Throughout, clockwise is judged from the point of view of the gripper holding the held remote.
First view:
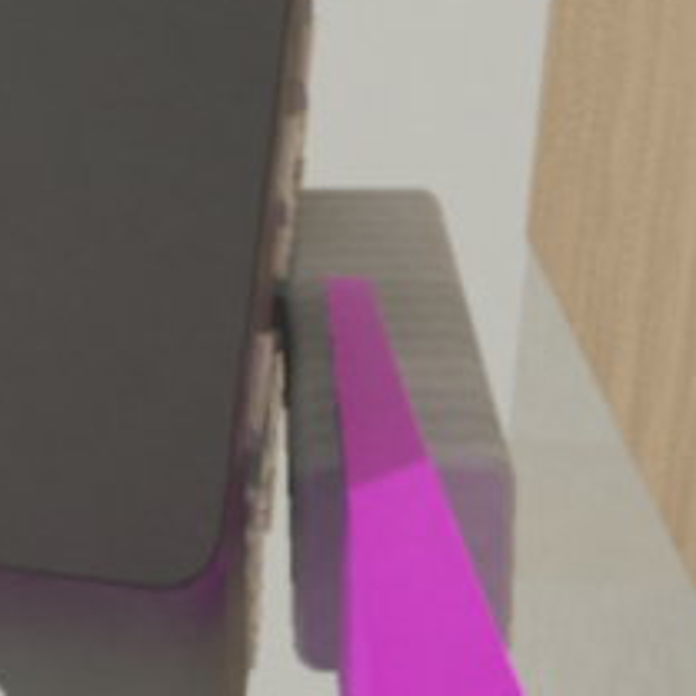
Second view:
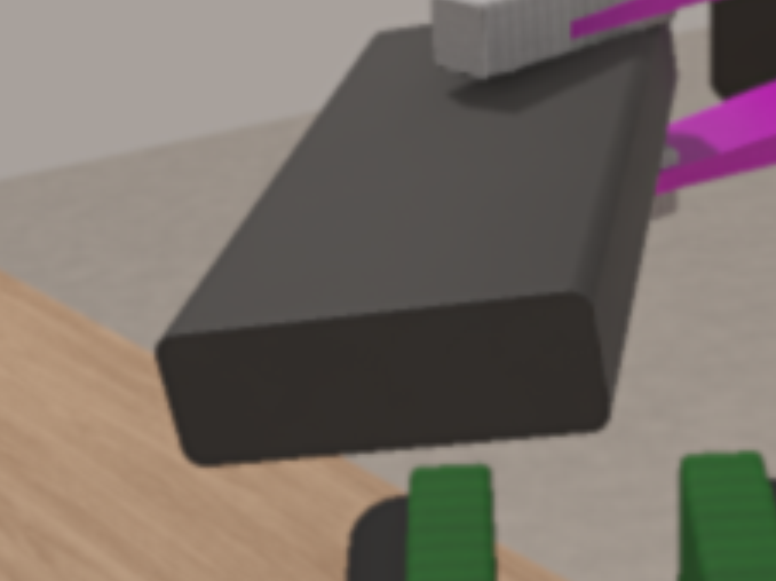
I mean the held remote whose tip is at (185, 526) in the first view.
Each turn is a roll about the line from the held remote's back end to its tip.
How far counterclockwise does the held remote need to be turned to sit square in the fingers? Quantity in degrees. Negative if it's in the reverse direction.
+7
